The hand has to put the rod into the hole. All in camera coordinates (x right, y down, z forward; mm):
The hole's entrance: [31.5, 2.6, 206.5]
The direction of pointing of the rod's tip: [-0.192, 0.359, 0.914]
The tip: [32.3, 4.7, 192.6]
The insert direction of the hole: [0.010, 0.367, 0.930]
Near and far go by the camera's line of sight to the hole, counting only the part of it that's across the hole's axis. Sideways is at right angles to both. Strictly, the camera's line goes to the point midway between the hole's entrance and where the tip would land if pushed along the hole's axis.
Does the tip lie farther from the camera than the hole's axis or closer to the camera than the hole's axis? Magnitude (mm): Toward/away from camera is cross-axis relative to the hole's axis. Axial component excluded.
6 mm closer
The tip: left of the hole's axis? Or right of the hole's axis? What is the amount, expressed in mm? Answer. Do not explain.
4 mm right
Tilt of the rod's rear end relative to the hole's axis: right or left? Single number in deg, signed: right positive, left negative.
11
